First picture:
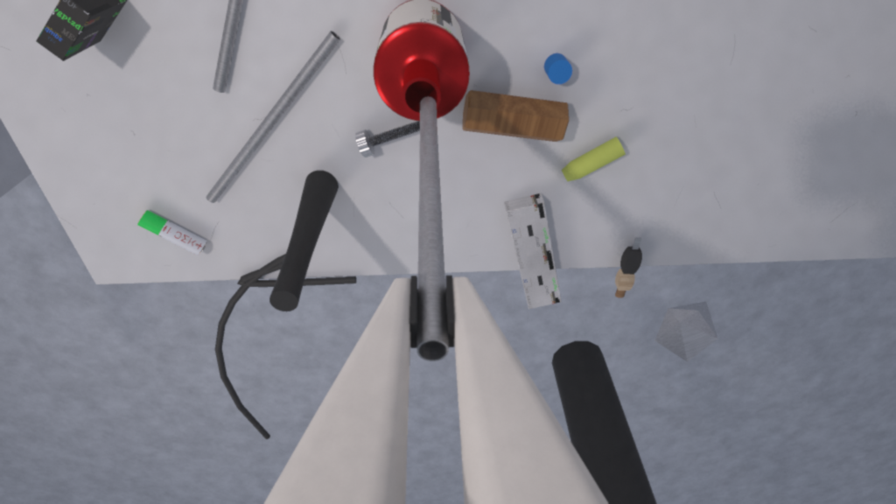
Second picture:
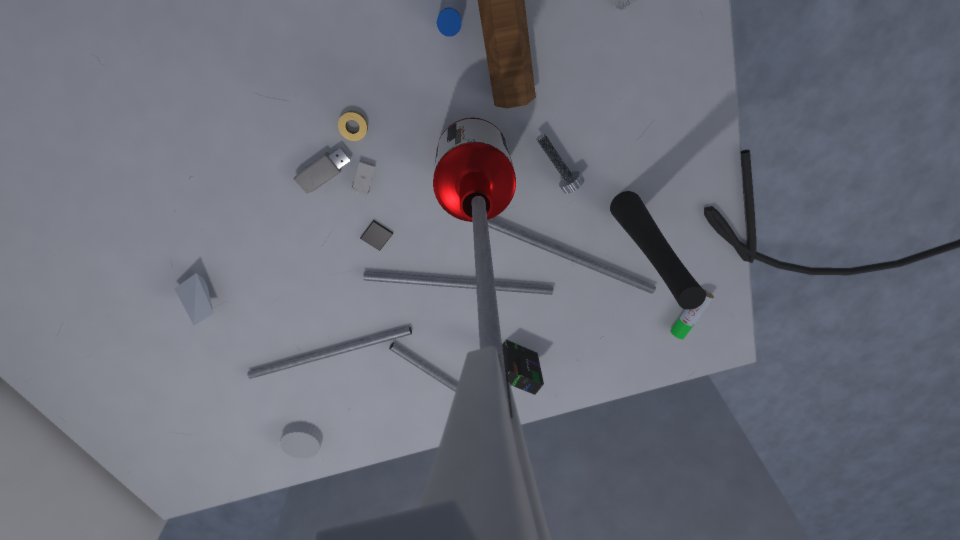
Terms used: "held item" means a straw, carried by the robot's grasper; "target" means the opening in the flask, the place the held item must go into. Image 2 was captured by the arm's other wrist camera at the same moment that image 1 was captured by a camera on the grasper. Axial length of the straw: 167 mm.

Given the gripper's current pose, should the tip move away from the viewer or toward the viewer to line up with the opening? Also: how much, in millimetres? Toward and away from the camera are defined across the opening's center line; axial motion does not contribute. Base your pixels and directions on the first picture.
2.2 mm toward
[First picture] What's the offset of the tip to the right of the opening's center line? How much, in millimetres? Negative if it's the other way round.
3.6
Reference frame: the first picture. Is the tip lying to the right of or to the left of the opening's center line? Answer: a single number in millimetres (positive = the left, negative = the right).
-3.6
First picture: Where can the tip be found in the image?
[428, 104]
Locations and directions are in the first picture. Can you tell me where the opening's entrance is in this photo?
[421, 97]
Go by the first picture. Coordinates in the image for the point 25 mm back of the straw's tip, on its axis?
[428, 124]
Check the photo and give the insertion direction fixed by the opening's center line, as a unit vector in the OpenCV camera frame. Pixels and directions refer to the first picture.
[-0.04, -0.61, 0.79]
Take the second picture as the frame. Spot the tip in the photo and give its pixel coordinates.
[478, 202]
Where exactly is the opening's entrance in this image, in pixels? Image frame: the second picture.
[476, 205]
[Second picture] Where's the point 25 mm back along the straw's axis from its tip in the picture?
[479, 220]
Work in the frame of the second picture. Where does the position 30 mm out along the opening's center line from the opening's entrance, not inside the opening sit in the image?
[477, 227]
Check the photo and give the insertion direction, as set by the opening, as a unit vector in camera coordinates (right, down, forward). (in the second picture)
[-0.04, -0.51, 0.86]
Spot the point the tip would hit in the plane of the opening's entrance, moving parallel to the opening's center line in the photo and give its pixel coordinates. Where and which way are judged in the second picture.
[478, 199]
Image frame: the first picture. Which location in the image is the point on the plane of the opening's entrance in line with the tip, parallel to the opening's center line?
[428, 101]
